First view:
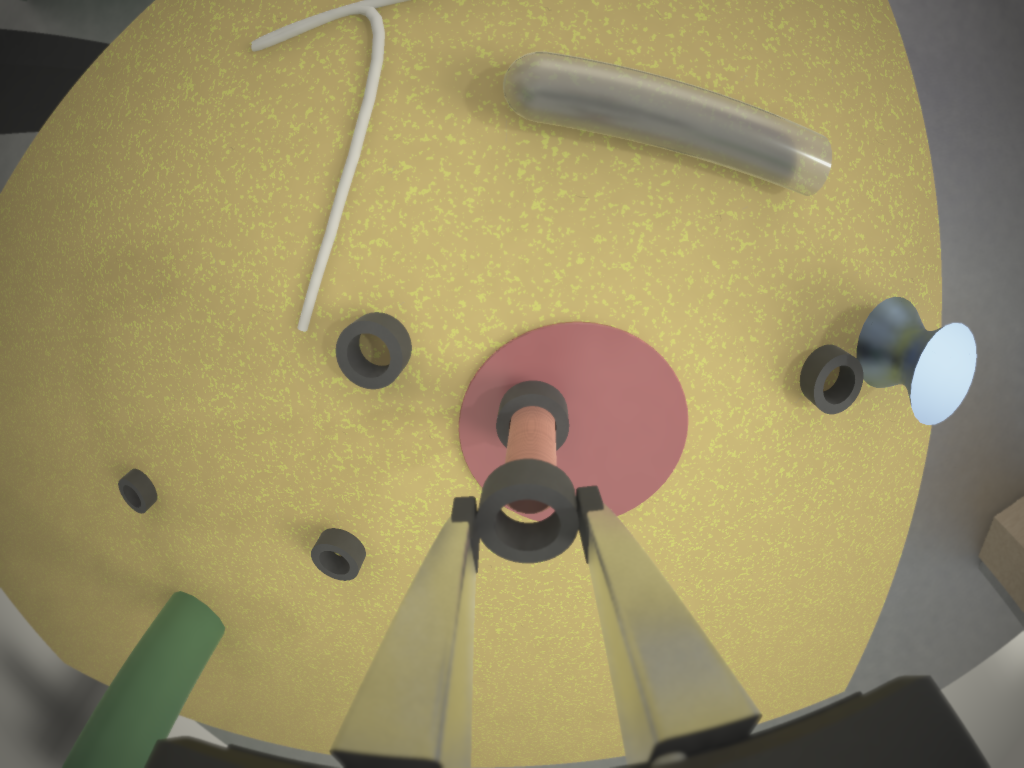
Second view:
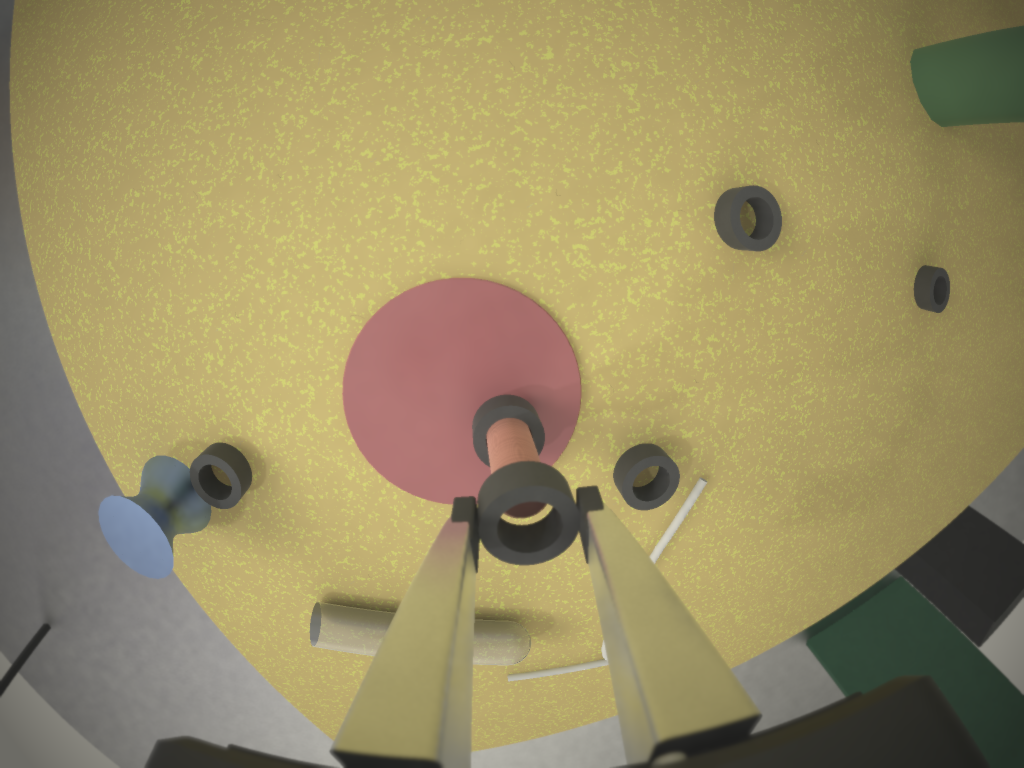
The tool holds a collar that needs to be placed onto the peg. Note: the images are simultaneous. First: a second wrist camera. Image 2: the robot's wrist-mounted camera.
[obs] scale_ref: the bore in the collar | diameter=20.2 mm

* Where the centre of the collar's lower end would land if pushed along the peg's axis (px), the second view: [523, 497]
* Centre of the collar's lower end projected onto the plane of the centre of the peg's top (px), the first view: [528, 494]
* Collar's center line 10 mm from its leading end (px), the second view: [528, 518]
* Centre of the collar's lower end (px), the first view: [528, 498]
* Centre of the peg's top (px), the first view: [529, 494]
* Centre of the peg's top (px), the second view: [523, 497]
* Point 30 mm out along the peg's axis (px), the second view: [536, 553]
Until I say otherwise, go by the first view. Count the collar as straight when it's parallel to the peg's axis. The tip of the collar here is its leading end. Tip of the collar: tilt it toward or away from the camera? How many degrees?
Toward, 3°
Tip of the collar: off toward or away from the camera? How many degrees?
Away, 3°
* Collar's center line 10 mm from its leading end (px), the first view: [527, 516]
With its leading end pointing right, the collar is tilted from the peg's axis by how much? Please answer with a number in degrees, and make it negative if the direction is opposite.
-1
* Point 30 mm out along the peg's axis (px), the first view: [525, 558]
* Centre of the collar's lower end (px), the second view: [524, 500]
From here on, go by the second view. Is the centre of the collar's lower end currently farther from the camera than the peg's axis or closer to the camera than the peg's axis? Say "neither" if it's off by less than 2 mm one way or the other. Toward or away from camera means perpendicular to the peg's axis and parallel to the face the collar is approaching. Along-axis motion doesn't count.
neither
